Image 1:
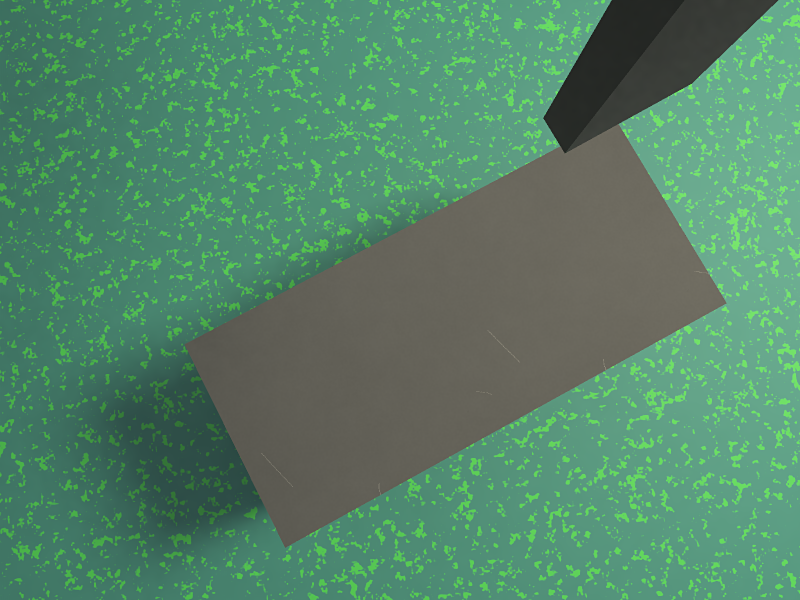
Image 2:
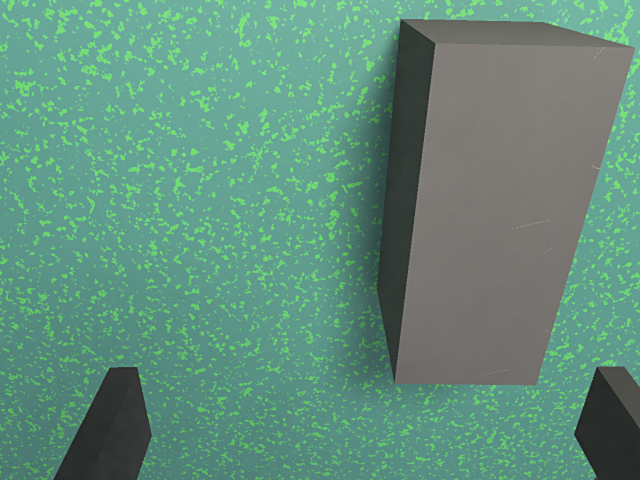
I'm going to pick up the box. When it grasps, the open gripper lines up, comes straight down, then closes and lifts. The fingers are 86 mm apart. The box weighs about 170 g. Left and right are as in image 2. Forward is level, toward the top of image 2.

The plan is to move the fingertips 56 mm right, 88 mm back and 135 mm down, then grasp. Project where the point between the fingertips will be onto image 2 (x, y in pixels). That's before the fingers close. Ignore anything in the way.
(446, 327)

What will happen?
It's held firmly, and lifts cleanly.
